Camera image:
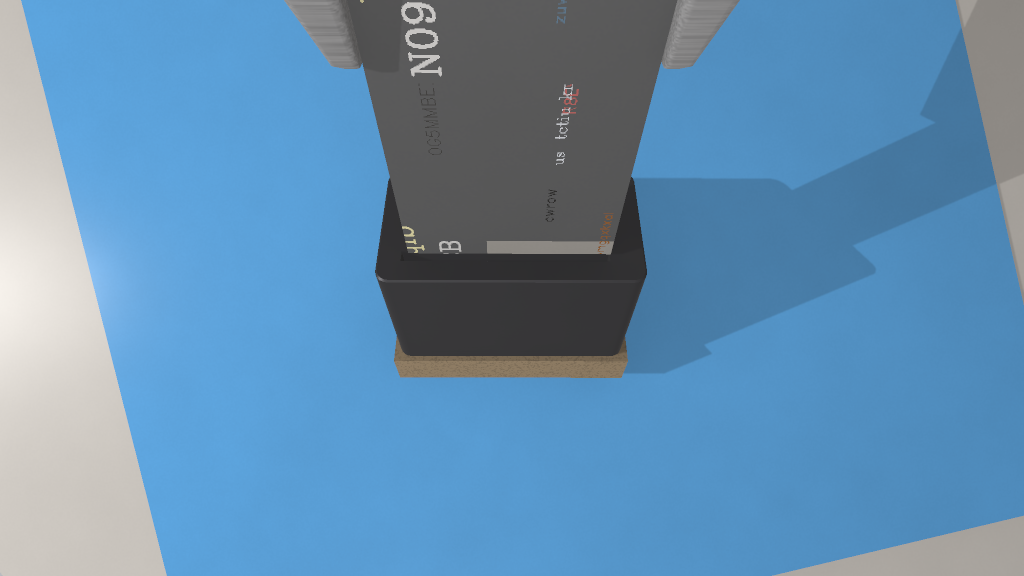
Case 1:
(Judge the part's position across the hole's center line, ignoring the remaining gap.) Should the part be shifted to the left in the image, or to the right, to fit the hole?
It should be shifted to the left.
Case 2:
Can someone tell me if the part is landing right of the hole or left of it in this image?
It's landing right of it.
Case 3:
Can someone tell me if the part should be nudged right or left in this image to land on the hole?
It should be nudged left.
